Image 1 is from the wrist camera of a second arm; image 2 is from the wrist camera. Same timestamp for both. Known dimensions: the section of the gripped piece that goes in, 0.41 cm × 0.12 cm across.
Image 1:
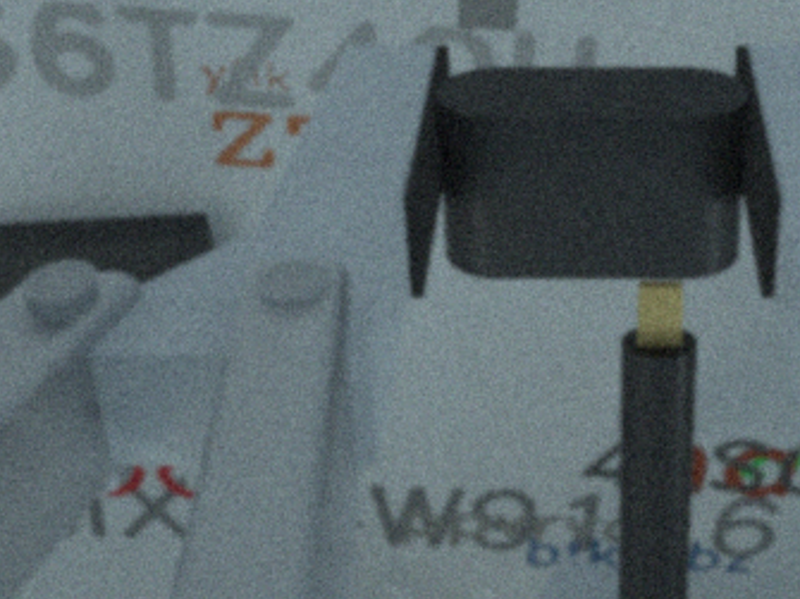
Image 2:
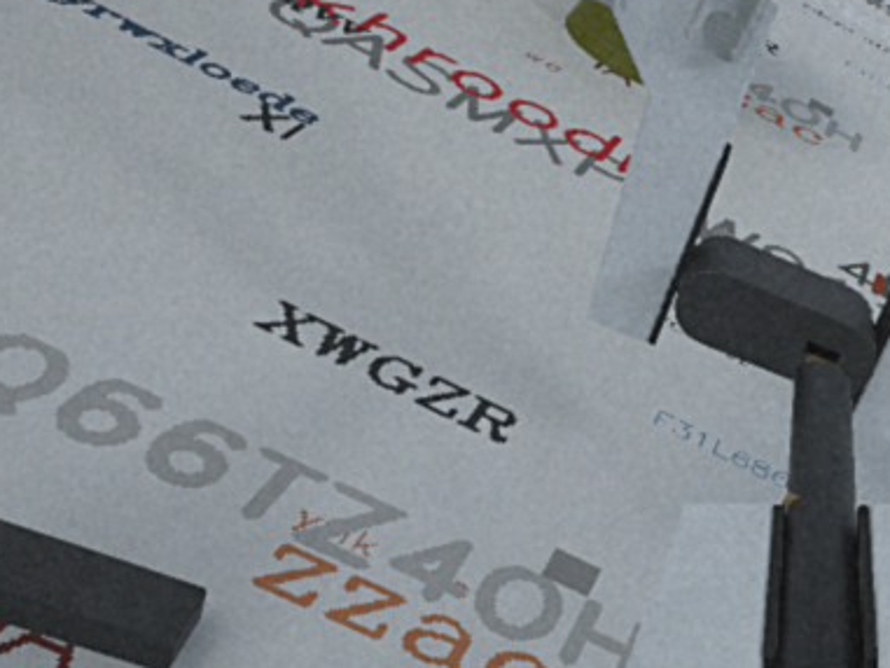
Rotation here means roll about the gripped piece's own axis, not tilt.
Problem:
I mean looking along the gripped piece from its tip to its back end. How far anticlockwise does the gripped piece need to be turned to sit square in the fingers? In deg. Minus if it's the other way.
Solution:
-23

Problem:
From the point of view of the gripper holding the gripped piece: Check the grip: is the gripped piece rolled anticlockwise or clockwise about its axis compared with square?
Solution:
clockwise

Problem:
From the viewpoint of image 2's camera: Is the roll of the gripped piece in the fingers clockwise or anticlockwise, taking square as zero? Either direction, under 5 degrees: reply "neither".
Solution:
clockwise

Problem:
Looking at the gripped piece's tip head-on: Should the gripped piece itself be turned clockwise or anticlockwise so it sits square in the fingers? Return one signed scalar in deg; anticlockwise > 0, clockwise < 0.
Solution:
-23
